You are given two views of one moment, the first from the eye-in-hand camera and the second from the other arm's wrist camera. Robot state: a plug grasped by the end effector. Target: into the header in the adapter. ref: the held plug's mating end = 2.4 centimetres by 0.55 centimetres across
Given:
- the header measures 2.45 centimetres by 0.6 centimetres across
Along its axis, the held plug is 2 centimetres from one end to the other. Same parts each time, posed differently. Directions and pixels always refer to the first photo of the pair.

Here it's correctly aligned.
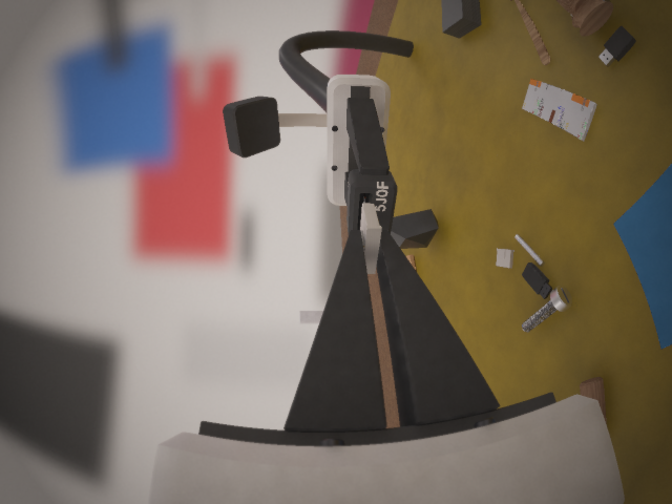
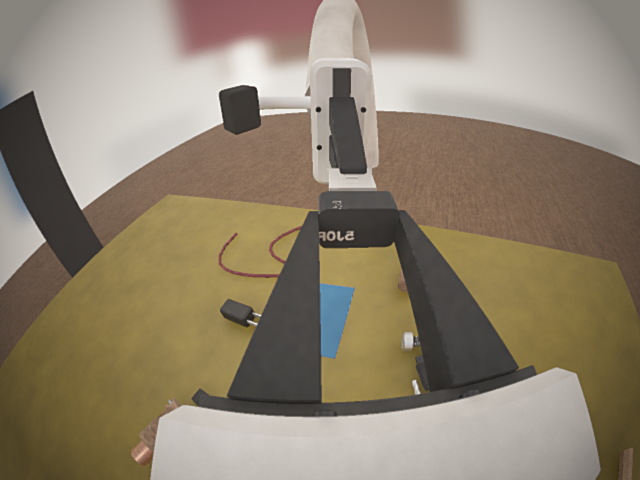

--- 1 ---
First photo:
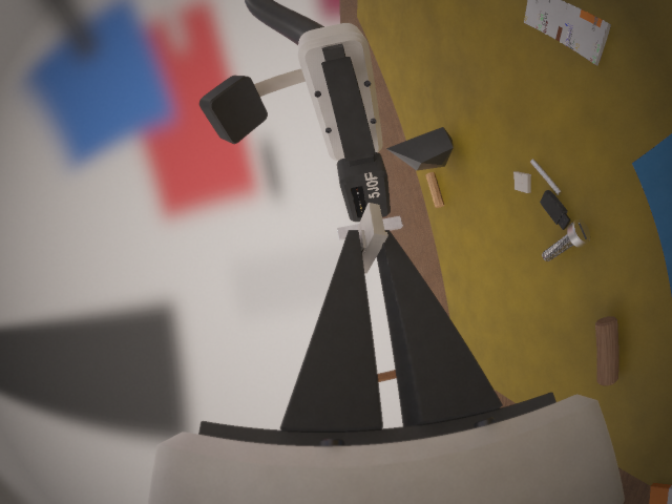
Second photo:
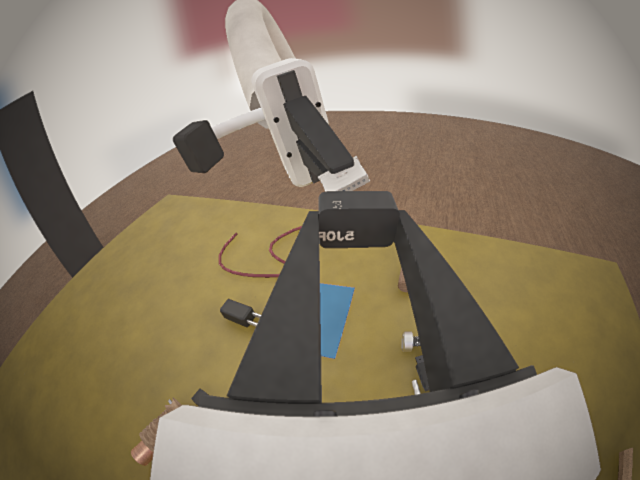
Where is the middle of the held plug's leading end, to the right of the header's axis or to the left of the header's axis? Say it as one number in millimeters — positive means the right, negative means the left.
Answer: +1.0

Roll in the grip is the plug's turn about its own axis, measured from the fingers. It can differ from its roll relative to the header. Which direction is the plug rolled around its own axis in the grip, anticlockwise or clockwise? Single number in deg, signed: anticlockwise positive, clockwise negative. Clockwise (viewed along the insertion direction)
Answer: -13

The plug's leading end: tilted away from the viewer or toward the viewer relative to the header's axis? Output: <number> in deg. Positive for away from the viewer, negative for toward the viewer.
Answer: +11

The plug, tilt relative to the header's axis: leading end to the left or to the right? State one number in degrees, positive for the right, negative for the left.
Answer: +2

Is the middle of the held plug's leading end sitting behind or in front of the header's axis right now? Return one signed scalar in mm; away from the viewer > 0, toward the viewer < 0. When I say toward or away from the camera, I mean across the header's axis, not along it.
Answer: -1.7

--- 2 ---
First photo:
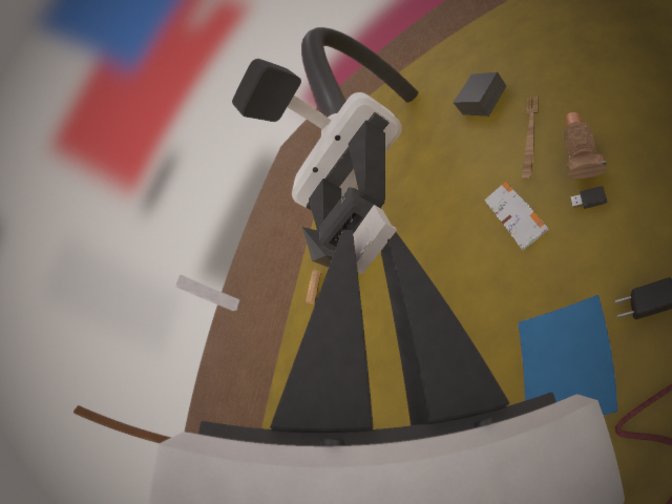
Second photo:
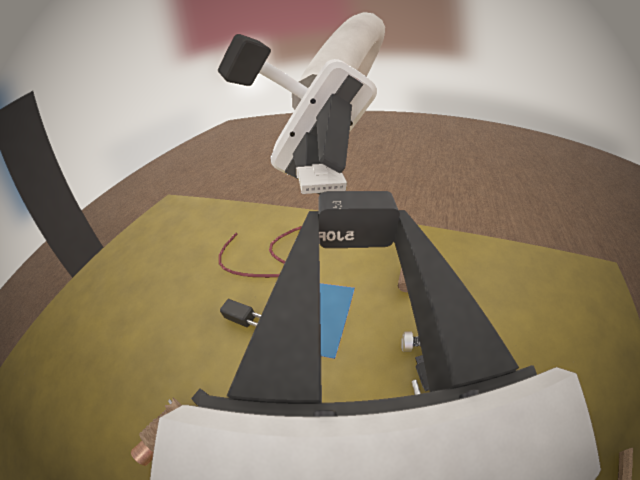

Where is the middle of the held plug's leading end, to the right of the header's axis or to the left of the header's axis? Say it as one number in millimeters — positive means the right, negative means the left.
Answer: +9.9

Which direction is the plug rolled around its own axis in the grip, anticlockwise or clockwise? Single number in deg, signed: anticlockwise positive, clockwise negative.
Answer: -31

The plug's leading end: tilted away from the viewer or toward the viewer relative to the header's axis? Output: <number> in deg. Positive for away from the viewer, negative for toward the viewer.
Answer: +7

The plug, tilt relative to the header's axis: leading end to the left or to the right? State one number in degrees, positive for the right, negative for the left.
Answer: -6

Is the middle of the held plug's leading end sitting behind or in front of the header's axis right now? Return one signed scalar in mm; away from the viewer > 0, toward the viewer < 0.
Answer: -10.7

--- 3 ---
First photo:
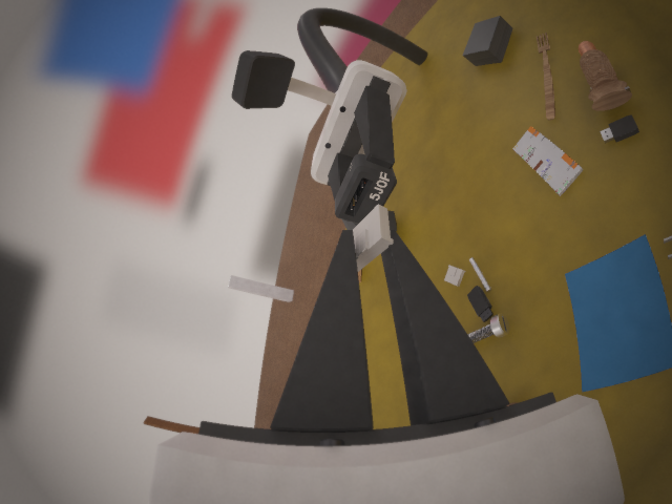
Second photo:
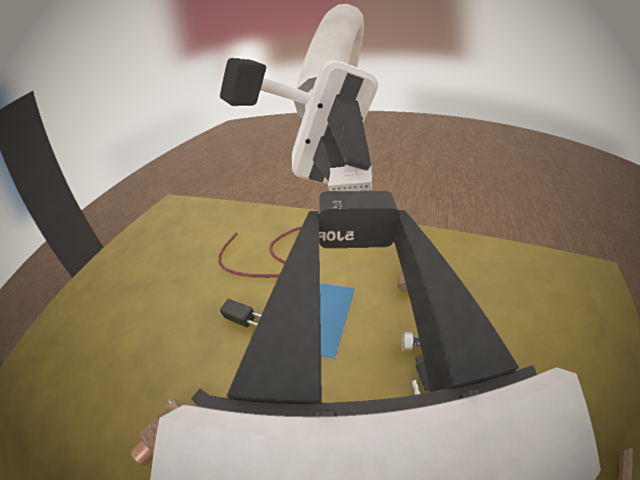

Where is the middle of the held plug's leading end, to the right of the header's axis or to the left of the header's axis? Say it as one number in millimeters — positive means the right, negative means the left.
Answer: +3.2

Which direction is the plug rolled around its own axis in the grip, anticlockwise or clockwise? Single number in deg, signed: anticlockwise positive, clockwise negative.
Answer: -29

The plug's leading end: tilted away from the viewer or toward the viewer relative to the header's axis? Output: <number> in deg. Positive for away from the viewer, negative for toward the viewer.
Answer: -7

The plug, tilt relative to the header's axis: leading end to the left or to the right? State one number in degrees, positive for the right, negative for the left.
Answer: +4

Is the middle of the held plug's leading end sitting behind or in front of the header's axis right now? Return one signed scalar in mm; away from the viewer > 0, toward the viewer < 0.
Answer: +1.2

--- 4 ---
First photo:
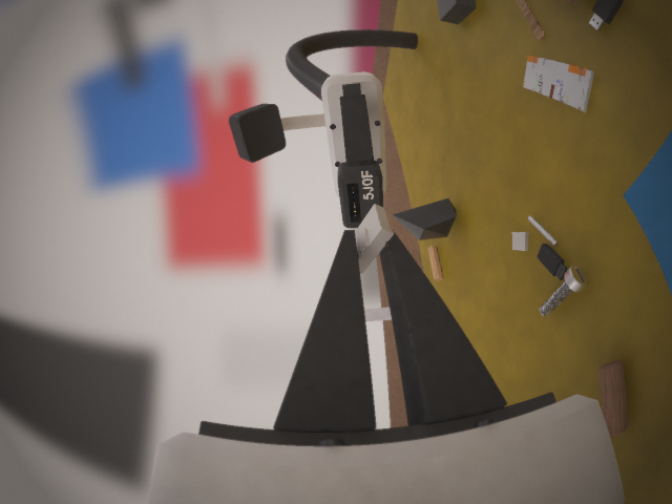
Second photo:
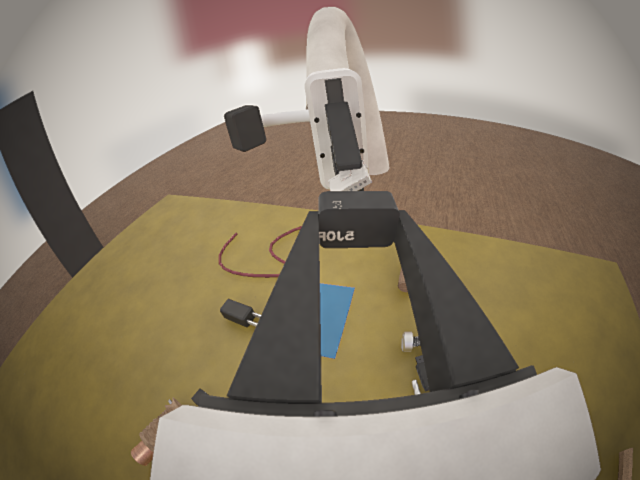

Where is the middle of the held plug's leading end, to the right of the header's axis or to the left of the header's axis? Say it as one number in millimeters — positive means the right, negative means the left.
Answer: +5.2

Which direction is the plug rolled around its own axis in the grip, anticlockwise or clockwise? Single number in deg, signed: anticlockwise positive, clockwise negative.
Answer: -26

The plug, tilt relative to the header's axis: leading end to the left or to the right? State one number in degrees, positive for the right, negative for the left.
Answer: -3

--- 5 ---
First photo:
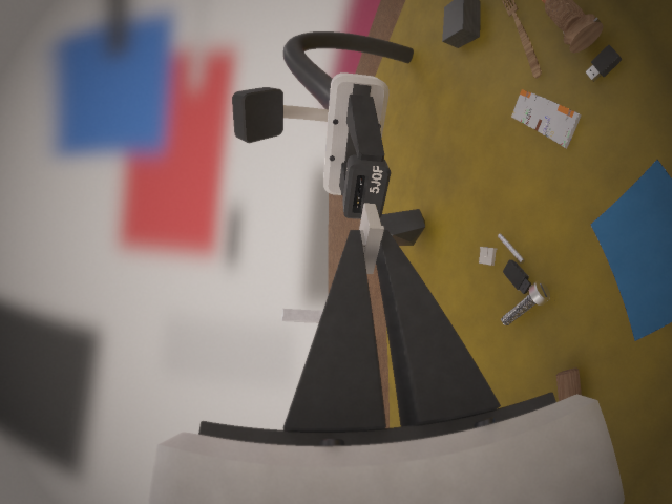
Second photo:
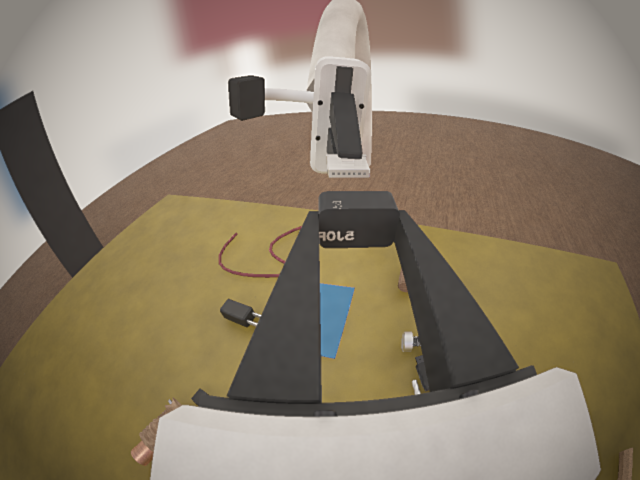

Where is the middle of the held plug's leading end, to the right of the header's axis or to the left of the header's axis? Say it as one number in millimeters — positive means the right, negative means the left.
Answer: +0.2

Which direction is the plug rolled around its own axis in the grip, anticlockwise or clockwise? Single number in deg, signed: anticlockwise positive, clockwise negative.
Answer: -4

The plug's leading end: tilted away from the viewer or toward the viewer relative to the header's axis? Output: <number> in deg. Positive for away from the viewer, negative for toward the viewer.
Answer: 0

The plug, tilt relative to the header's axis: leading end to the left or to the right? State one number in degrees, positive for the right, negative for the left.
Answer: 0

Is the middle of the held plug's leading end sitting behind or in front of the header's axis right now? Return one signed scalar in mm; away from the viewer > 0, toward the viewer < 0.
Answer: +0.1
